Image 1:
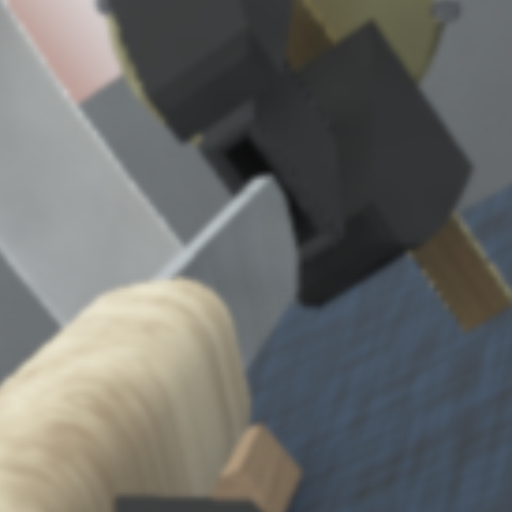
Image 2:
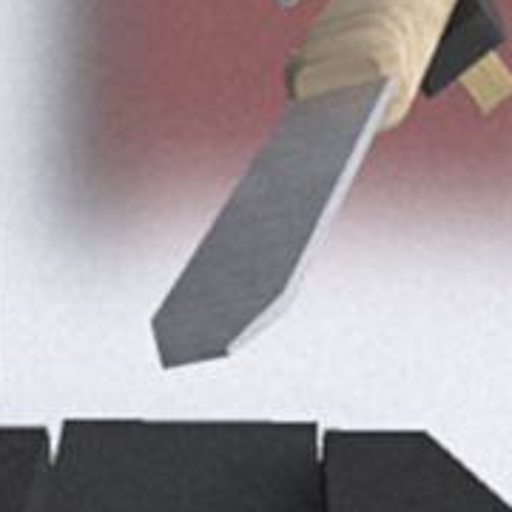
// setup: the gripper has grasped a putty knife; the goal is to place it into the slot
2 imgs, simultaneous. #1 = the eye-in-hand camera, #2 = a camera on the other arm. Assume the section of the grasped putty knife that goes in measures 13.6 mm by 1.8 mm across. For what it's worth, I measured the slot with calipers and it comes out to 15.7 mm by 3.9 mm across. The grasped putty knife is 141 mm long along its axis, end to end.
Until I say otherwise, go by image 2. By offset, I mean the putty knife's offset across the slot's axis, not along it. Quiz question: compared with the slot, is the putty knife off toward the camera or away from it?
Toward it
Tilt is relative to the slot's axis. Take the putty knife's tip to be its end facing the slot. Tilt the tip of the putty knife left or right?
Right
